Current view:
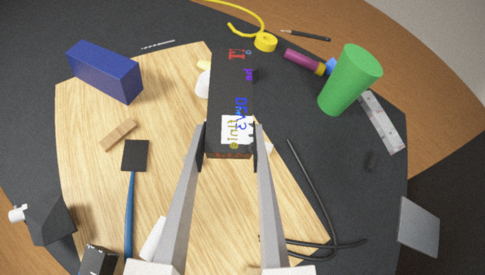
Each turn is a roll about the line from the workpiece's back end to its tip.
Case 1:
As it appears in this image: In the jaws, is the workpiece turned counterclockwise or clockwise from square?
clockwise
